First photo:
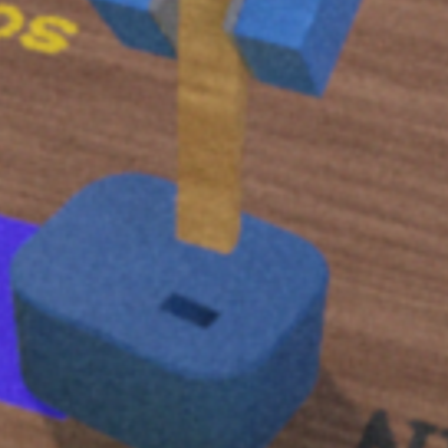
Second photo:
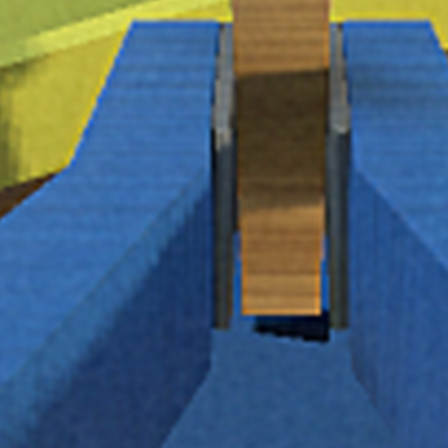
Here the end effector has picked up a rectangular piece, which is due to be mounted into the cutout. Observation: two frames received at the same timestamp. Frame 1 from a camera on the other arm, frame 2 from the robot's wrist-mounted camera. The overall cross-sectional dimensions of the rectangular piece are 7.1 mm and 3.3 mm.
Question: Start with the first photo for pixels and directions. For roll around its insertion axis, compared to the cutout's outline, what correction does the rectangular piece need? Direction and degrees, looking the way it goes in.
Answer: Clockwise 9°

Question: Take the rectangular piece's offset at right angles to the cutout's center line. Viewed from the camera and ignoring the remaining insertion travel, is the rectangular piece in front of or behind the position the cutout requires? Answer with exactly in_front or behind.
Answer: behind

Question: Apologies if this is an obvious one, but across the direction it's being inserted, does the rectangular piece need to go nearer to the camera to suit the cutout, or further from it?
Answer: nearer

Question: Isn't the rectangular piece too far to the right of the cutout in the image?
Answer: Yes

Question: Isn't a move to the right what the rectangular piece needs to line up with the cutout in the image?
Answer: No

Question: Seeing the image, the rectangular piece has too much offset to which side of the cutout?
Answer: The right
